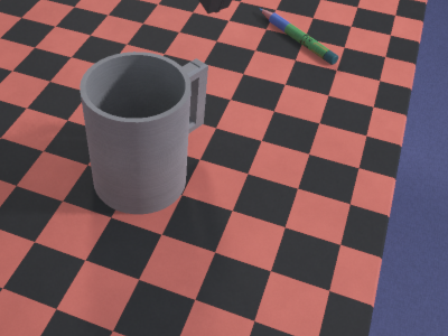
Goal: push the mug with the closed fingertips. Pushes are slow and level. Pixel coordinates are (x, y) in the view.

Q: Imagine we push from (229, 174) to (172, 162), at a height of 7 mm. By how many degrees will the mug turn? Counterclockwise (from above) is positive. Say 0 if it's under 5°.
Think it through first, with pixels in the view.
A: In the view, it goes mostly left.
The center of mass is at (144, 137). Projected to the push's height, it's at (145, 168).
The push's line passes above the center of mass.
Pushing left, above the center of mass, turns it counterclockwise.
Answer: 8
